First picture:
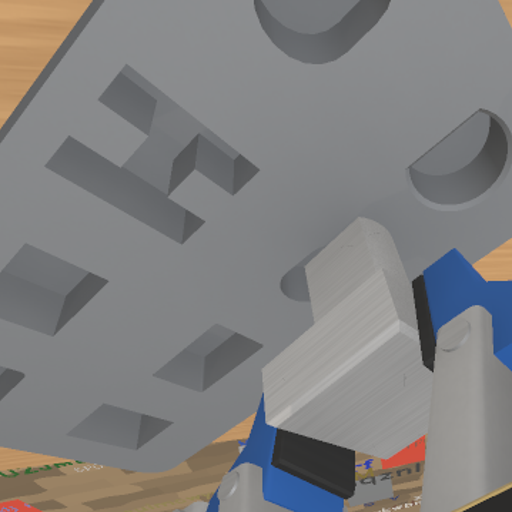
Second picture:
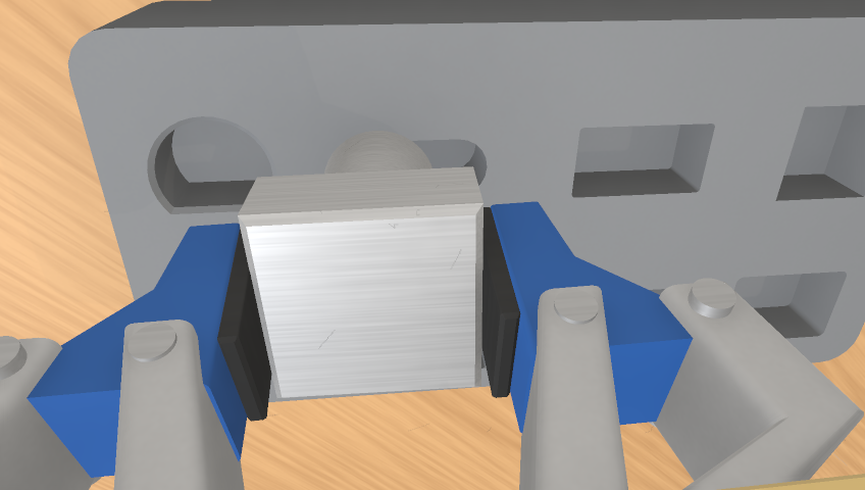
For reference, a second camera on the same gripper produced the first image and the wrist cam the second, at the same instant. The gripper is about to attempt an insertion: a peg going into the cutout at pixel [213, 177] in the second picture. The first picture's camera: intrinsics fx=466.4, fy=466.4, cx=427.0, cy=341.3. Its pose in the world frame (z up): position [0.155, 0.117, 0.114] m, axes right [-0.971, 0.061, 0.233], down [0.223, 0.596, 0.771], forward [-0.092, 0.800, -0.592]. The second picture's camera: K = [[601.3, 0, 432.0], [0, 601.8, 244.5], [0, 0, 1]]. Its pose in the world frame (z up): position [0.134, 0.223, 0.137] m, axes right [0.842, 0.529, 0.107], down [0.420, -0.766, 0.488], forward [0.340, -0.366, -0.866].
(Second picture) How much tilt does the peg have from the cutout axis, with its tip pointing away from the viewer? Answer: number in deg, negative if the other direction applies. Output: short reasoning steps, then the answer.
If it were straight, the peg would be seen about 23° from end-on
It's seen about 24° from end-on
Its tail end leans 24 - 23 = 1° away from the viewer, so its tip points toward the viewer
So: -1
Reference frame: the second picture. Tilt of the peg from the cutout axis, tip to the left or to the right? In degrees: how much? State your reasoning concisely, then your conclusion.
Tip at [379, 181]
30 mm back along its center line: [374, 267]
If it were straight, that would be at [386, 266]
The difference has a component of 11.3 px to the left
At about 7.04 px/mm, that's 11.3 / 7.04 = 1.6 mm
Its tail end leans asin(1.6 / 30) = 3° that way, so its tip points to the right
So: Right, 3°
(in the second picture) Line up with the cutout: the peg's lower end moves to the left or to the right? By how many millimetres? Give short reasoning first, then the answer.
Tip at [379, 181], cutout at [213, 177]
Gap along the axis ≈ 2.4 mm
Pushed straight in, it lands at [379, 176]
Its miss has a component of 161.6 px to the right
Scale that way ≈ 5.58 px/mm
Offset = 161.6 / 5.58 = 29.0 mm
So: Left, 29.0 mm
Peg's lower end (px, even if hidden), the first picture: [349, 253]
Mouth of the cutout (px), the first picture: [460, 164]
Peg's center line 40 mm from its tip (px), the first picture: [390, 402]
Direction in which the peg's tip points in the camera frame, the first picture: [-0.28, -0.74, 0.62]
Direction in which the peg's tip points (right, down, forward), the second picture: [-0.05, -0.49, 0.87]
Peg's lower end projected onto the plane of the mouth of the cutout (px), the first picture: [348, 246]
